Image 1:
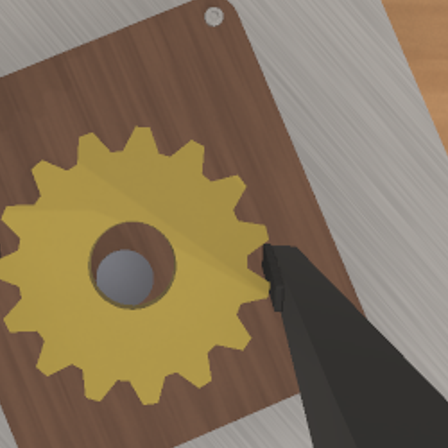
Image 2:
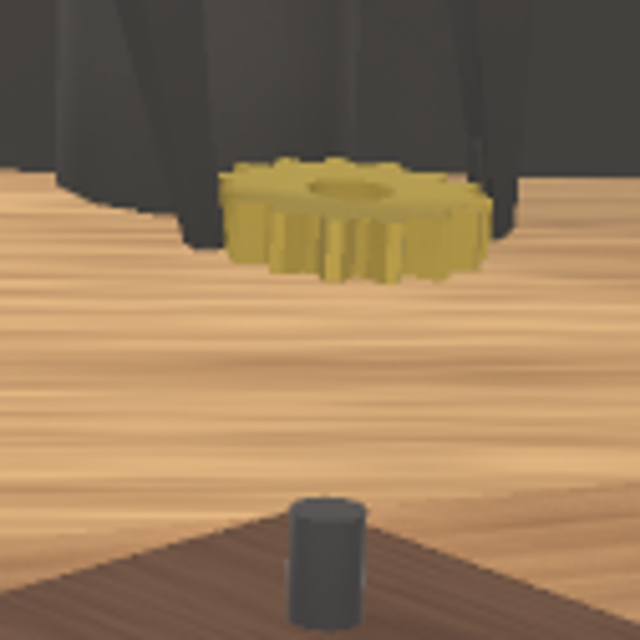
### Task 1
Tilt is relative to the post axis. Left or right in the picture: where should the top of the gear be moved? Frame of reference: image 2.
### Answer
Left
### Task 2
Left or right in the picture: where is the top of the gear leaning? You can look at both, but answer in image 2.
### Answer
Right
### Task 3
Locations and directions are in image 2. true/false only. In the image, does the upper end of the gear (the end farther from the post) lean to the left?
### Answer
false
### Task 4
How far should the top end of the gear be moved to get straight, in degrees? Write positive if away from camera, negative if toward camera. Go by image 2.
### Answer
-2°
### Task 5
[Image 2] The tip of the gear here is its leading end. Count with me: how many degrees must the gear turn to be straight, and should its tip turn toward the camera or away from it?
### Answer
2 degrees, away from the camera.
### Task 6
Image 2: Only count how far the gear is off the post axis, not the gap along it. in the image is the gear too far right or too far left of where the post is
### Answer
too far right
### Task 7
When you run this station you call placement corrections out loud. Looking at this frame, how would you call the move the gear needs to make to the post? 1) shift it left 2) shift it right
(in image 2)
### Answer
1
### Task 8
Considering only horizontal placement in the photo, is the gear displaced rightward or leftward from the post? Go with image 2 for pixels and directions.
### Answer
It's displaced rightward.
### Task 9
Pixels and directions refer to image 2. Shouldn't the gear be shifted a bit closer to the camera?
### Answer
No
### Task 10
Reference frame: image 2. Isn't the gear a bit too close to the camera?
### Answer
Yes
